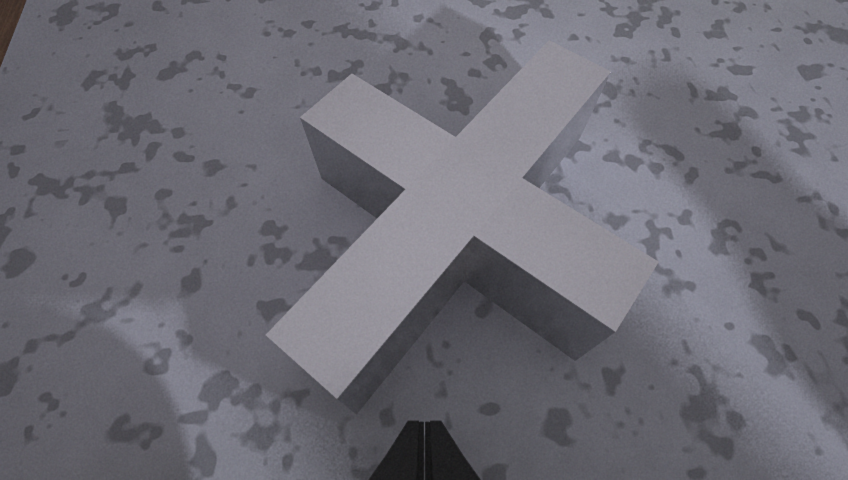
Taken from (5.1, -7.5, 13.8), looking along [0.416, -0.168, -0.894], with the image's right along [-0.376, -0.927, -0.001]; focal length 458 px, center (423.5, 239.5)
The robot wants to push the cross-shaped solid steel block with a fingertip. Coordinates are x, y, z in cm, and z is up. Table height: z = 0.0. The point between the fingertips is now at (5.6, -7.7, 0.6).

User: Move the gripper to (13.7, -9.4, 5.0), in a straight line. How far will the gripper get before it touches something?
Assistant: About 2.1 cm
